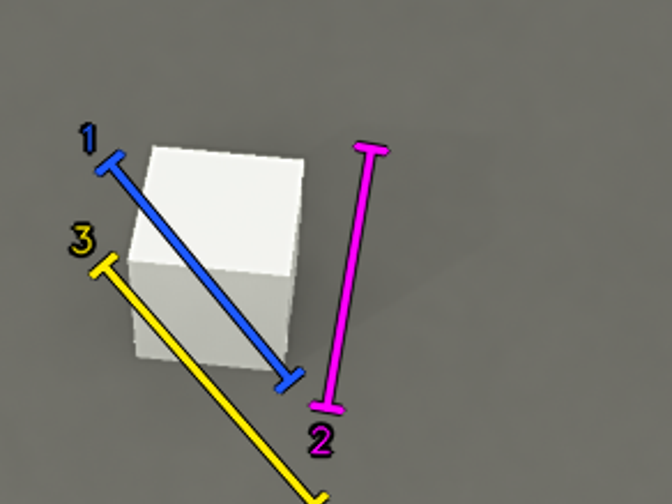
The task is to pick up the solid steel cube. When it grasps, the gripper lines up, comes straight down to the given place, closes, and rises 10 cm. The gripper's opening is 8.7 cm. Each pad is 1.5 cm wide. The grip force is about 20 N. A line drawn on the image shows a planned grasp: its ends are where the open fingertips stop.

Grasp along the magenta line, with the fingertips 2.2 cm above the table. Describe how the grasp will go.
The fingers miss it, and close on air.
